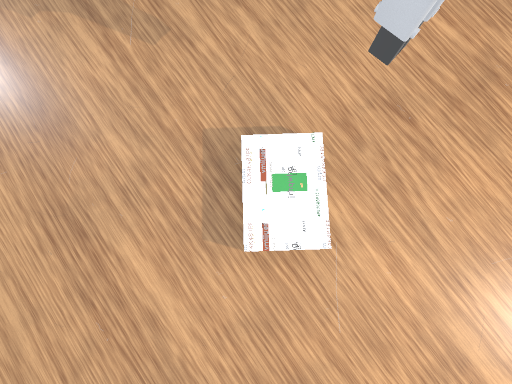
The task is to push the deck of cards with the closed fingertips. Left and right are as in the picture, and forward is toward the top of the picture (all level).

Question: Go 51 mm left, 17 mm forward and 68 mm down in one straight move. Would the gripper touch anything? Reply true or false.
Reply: false
